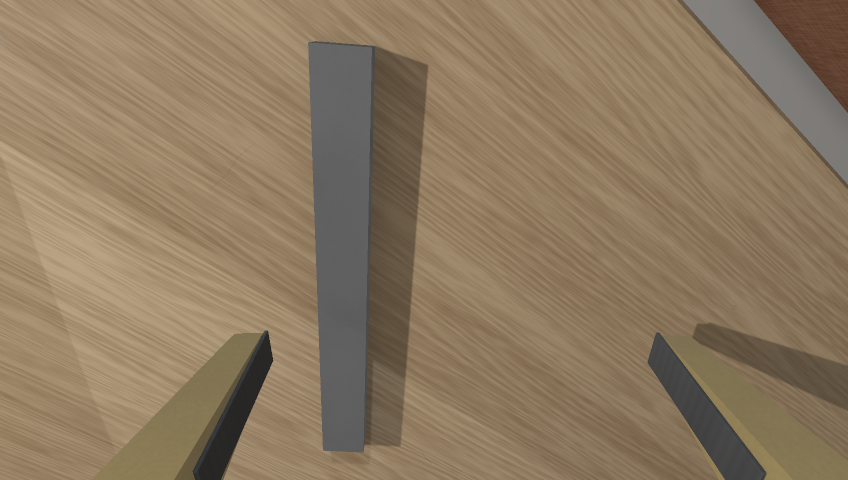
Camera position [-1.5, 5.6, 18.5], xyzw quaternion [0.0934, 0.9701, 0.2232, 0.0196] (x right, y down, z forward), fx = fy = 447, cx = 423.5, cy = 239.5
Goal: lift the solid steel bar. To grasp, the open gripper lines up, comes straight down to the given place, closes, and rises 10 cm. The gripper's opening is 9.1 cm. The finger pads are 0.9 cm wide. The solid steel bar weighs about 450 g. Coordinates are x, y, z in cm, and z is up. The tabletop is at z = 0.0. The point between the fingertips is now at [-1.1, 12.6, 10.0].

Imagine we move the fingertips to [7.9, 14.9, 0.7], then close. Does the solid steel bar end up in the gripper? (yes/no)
no

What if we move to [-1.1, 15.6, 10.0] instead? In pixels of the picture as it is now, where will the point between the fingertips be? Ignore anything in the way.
[479, 434]

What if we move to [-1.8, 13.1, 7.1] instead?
[478, 293]

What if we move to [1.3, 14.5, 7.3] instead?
[390, 350]
